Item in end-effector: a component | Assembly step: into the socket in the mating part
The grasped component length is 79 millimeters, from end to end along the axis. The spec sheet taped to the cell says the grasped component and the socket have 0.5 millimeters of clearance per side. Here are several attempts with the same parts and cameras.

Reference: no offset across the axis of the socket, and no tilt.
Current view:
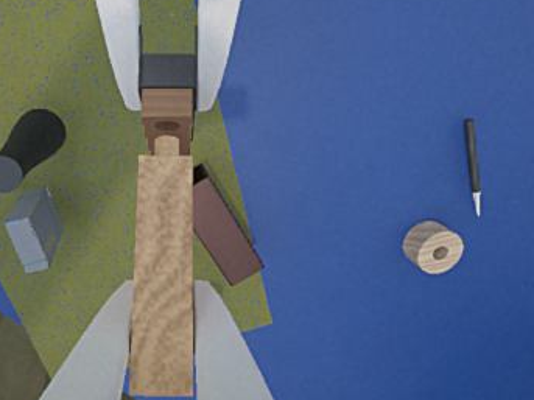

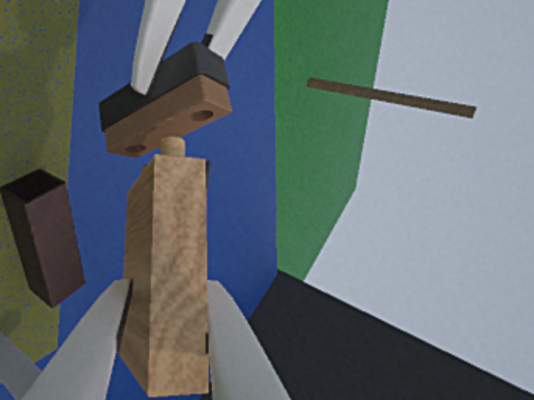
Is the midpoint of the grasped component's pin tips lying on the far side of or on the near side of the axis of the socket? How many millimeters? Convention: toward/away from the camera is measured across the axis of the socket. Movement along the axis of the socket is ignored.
Far side, 2.2 mm
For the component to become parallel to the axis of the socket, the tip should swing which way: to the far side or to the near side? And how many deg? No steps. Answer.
Far side, 1°
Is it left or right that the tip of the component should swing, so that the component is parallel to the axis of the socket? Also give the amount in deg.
Left, 10°
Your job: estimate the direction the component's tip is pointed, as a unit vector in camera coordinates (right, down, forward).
[0.01, -0.95, 0.30]

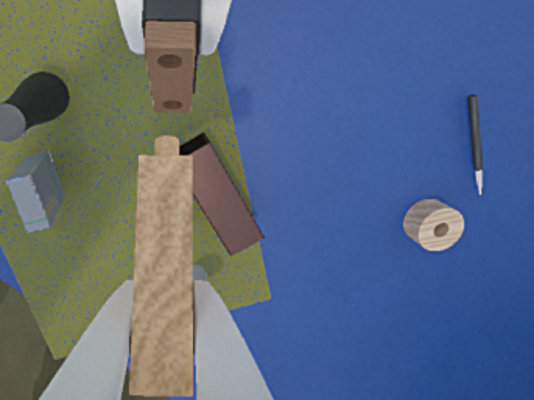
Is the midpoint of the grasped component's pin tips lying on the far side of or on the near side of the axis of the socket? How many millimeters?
Far side, 6.3 mm
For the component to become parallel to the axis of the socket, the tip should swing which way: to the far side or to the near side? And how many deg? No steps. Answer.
0°
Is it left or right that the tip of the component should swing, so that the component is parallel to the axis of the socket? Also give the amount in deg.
Right, 1°
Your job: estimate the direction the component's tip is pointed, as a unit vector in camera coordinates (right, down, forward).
[0.01, -0.95, 0.30]

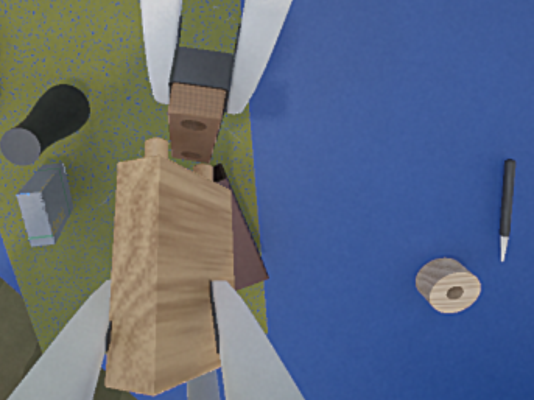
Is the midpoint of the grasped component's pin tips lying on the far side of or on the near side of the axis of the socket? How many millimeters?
Far side, 5.8 mm
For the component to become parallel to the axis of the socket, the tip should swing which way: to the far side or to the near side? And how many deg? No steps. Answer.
Near side, 2°
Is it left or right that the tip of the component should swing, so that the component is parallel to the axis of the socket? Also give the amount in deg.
Right, 9°
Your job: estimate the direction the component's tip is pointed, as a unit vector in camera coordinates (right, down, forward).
[0.01, -0.95, 0.30]

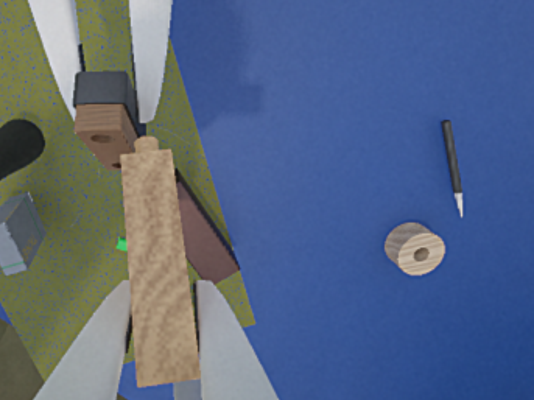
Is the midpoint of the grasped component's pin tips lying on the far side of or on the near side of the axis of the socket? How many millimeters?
Near side, 6.9 mm
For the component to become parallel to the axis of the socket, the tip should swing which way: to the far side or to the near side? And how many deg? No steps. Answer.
Near side, 7°
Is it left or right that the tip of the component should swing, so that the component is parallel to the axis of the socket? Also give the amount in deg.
Right, 7°
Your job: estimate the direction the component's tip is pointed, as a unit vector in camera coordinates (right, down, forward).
[-0.12, -0.91, 0.41]

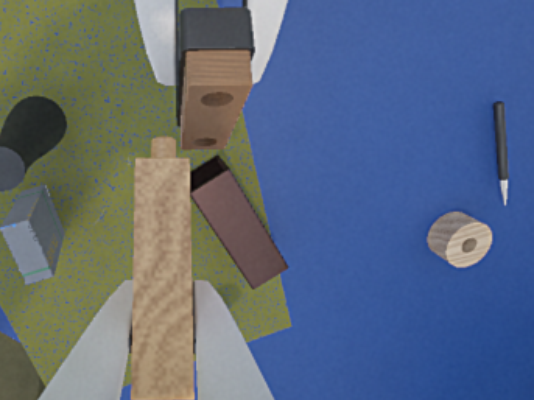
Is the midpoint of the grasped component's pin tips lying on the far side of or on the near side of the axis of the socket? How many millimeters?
Far side, 25.5 mm
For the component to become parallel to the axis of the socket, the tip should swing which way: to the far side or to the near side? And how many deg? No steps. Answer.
Far side, 3°
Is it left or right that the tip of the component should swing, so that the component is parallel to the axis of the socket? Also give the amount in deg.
Left, 1°
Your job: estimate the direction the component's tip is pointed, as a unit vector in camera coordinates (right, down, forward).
[-0.01, -0.97, 0.26]

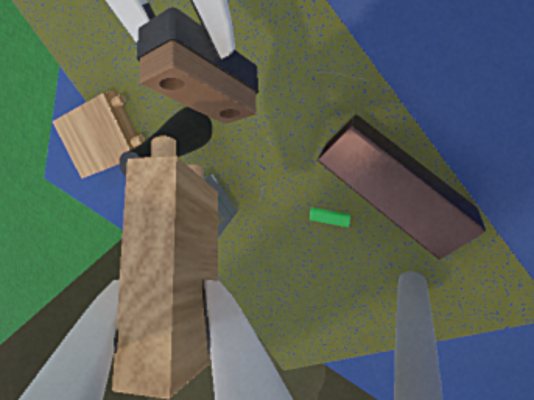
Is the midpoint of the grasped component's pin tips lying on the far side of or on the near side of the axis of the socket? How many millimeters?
Far side, 4.1 mm
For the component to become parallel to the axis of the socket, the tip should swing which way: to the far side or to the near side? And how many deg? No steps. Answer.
Far side, 1°
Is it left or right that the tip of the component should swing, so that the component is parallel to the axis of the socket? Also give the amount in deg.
Left, 1°
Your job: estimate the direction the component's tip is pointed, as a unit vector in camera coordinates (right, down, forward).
[0.03, -0.96, 0.29]

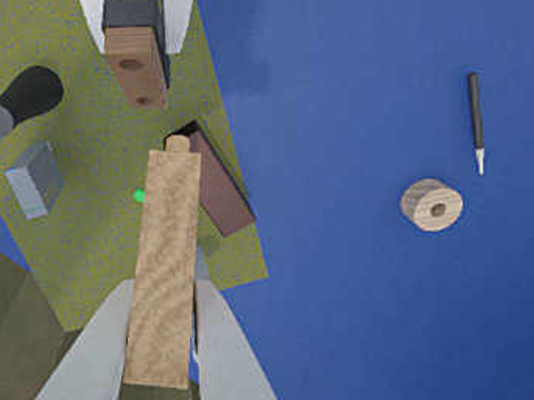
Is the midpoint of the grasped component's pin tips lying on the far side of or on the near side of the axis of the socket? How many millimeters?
Far side, 1.2 mm
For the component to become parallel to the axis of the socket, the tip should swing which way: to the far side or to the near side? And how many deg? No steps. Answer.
Near side, 9°
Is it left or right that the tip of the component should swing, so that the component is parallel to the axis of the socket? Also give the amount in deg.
Left, 4°
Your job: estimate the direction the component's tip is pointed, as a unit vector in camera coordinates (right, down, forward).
[0.08, -0.92, 0.39]
